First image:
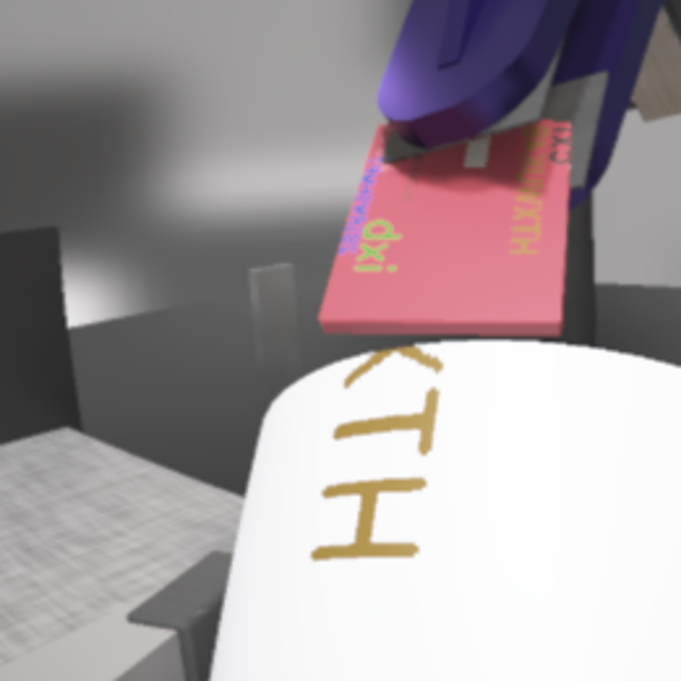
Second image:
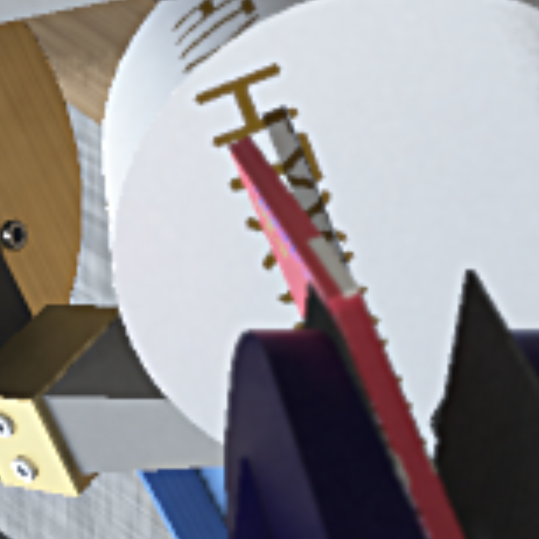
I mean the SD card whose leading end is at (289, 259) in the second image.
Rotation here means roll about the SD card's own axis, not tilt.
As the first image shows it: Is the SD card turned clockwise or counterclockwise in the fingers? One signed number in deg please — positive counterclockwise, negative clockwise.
-25

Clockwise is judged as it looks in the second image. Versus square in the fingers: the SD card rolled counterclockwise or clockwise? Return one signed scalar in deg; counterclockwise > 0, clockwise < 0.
25

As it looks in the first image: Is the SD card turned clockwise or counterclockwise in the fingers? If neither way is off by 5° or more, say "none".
clockwise

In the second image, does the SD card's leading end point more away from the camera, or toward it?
away

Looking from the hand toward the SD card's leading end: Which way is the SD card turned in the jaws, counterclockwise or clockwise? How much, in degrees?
counterclockwise, 25°
